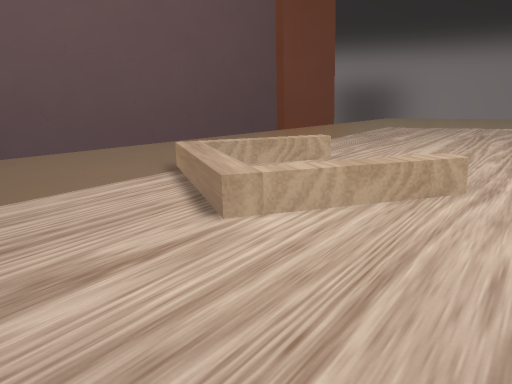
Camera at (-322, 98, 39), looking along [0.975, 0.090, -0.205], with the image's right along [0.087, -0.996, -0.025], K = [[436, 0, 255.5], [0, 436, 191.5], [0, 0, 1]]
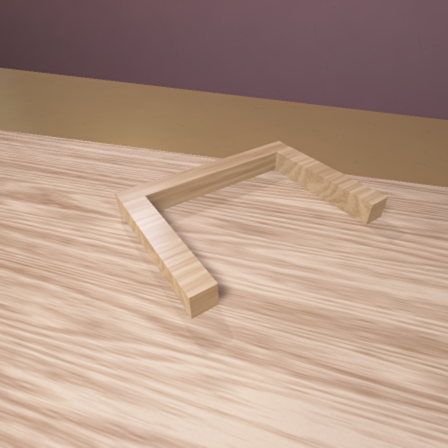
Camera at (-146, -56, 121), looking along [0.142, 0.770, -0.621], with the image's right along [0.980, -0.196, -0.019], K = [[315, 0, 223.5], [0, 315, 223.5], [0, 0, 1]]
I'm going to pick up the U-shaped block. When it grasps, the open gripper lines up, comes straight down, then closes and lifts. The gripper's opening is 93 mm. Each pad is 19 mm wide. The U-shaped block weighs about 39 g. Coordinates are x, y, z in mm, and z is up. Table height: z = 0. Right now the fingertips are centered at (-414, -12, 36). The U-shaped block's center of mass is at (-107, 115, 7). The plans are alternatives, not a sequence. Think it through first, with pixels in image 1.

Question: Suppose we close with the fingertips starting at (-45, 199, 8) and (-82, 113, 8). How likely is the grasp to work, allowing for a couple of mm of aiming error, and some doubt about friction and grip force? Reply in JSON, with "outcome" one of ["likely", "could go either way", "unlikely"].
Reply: Open fingertips: (140, 151) and (267, 156)
Their height above the table: 8 mm
Way in: clear.
The fingers overlap it by 7 mm from their tips.
Width at the pads: 30 mm
Once gripped, the pads press on it about 20° from head-on.
Weight: about 39 g
Center of mass: (261, 164), 62 mm horizontally from the middle of where it's gripped
The pads can hold that.
Answer: {"outcome": "likely"}

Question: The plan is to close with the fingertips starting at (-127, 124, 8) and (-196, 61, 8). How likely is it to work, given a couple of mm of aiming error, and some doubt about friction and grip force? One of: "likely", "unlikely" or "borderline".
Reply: Open fingertips: (237, 168) and (422, 202)
Their height above the table: 8 mm
Way in: a finger hits the U-shaped block at (211, 156).
Answer: unlikely

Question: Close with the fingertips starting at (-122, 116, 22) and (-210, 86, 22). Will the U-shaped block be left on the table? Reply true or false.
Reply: Open fingertips: (255, 137) and (342, 165)
Their height above the table: 22 mm
Way in: clear.
Between the pads: nothing. They close 7 mm short of it.
Answer: true

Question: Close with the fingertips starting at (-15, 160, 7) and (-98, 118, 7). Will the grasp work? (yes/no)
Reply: Open fingertips: (208, 147) and (256, 162)
Their height above the table: 7 mm
Way in: clear.
The fingers overlap it by 8 mm from their tips.
Width at the pads: 15 mm
Once gripped, the pads press on it head-on.
Weight: about 39 g
Center of mass: (261, 164), 60 mm horizontally from the middle of where it's gripped
The pads can hold that.
Answer: yes

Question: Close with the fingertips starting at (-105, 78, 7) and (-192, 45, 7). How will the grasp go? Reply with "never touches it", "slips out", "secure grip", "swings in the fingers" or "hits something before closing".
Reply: Open fingertips: (335, 163) and (476, 204)
Their height above the table: 7 mm
Way in: clear.
The fingers overlap it by 8 mm from their tips.
Width at the pads: 14 mm
Once gripped, the pads press on it head-on.
Weight: about 39 g
Center of mass: (261, 164), 70 mm horizontally from the middle of where it's gripped
The pads can hold that.
Answer: secure grip
